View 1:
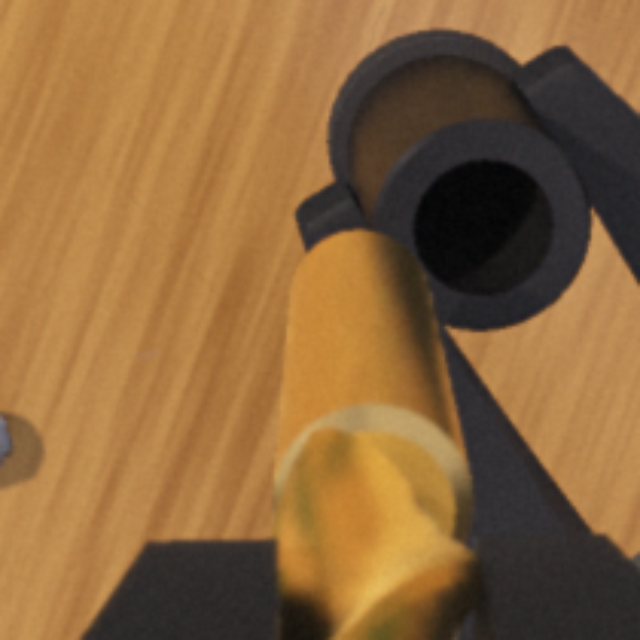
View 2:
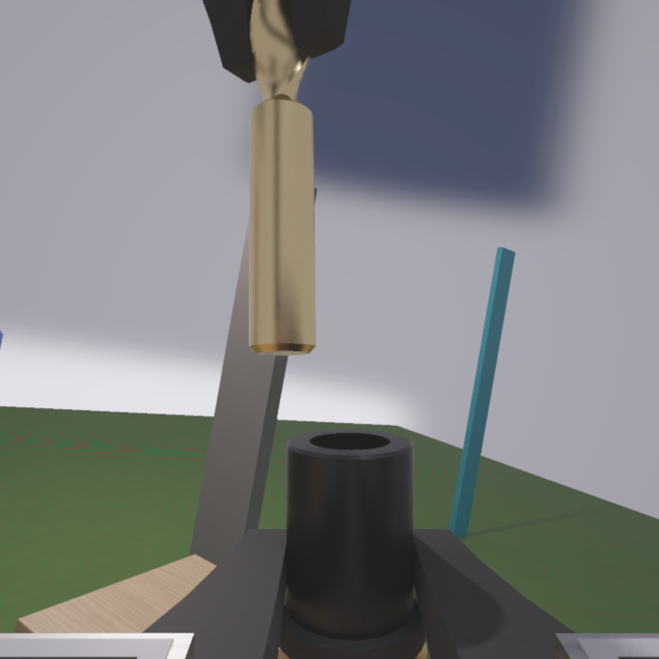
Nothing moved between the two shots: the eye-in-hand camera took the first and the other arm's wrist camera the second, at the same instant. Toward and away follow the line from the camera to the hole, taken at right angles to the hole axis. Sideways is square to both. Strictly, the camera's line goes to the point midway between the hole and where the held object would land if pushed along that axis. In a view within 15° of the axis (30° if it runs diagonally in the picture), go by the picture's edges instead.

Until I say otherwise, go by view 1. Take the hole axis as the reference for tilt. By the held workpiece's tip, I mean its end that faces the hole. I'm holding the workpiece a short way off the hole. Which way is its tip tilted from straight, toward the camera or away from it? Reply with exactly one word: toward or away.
away
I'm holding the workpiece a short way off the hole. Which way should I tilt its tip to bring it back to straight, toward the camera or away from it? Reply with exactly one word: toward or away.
toward
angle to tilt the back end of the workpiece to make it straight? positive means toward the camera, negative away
-7°
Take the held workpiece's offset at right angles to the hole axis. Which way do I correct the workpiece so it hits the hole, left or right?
right
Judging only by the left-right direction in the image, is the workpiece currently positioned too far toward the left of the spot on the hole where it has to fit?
Yes
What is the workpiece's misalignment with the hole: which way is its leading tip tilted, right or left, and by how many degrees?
Right, 2 degrees
